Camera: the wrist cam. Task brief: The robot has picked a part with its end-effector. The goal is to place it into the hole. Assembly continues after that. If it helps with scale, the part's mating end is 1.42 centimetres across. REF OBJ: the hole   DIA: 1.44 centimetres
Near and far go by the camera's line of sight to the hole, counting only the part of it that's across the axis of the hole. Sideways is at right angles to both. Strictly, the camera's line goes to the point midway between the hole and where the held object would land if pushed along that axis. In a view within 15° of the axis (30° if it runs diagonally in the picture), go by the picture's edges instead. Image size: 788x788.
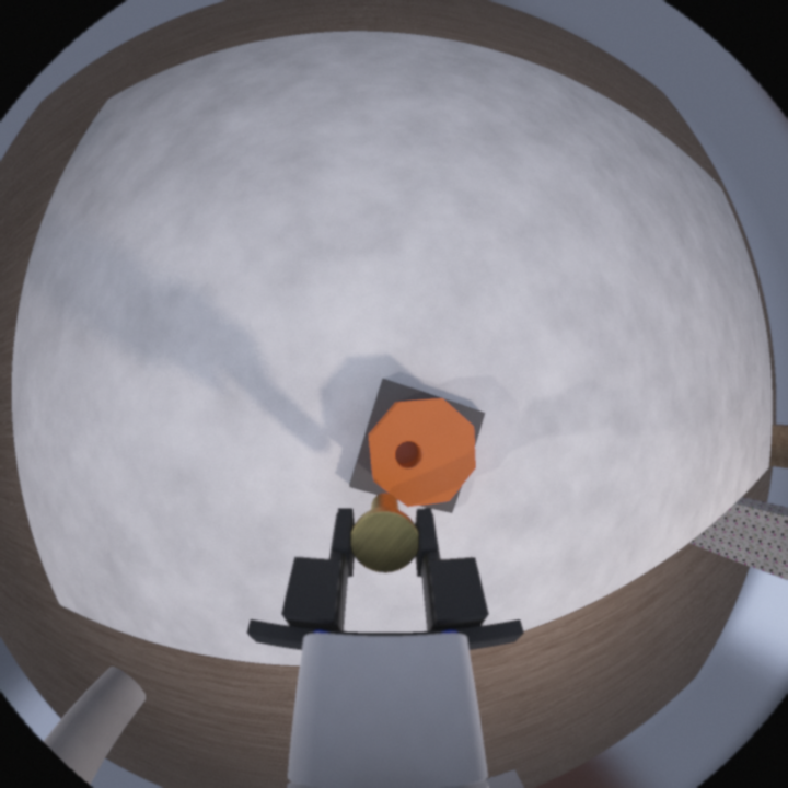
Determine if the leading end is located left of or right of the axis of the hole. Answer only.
Left

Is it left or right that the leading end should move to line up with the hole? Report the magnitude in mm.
23.4 mm right

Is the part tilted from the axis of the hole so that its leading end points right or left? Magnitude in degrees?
3.3 degrees right

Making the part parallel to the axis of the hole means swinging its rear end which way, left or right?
Right

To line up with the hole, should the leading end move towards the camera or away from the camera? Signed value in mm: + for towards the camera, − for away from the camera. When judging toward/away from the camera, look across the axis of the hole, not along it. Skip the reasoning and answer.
+17.2

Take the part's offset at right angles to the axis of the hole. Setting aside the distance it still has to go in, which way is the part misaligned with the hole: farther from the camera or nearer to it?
Farther

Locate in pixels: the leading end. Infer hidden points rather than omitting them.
x=384, y=505

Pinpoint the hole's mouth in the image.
x=408, y=454

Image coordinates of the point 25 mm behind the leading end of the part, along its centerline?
x=384, y=520

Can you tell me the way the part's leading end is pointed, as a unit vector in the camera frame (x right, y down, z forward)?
[-0.03, 0.05, 1.00]

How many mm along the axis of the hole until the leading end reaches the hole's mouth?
Hard to tell when looking along the axis: about 0 to 13 mm. A side view would help.

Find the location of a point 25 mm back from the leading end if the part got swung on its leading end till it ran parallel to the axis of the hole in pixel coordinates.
x=390, y=523

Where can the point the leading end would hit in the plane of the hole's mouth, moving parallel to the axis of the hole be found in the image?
x=384, y=502

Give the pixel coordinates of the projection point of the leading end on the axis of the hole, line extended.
x=410, y=456
